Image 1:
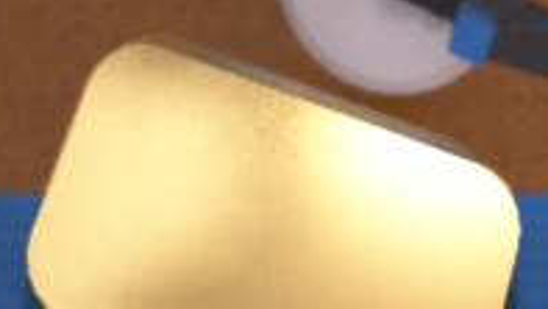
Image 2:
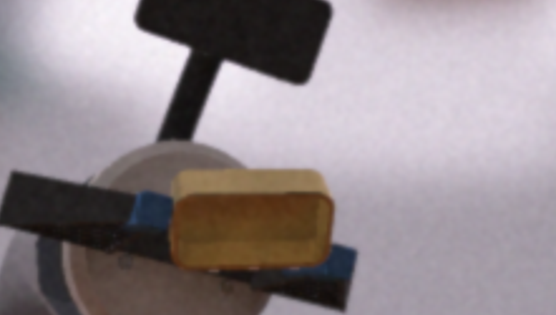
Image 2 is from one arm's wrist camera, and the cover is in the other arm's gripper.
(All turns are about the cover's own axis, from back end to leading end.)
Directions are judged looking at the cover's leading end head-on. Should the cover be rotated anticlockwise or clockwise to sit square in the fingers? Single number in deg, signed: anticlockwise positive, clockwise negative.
-19
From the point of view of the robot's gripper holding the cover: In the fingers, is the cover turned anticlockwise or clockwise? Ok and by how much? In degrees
clockwise, 19 degrees
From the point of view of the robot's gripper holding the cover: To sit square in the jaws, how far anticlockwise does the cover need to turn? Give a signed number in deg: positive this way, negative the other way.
19
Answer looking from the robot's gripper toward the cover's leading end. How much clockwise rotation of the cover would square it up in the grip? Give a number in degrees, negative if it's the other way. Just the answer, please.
-19
